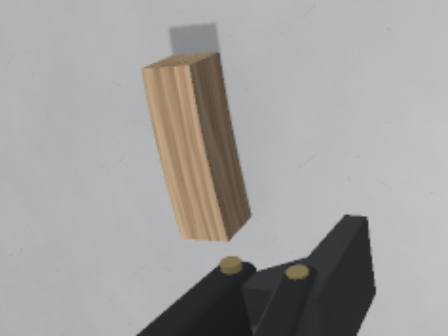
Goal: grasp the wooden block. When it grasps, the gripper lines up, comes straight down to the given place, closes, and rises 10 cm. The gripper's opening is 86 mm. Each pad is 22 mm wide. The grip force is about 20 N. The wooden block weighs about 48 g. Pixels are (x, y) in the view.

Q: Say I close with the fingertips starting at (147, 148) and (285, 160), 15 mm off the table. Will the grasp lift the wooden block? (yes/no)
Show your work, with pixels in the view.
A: Way in: clear.
The fingers overlap it by 13 mm from their tips.
Width at the pads: 30 mm
Once gripped, the pads press on it head-on.
Weight: about 48 g
Center of mass: (197, 147), 3 mm horizontally from the middle of where it's gripped
The pads can hold that.
Answer: yes
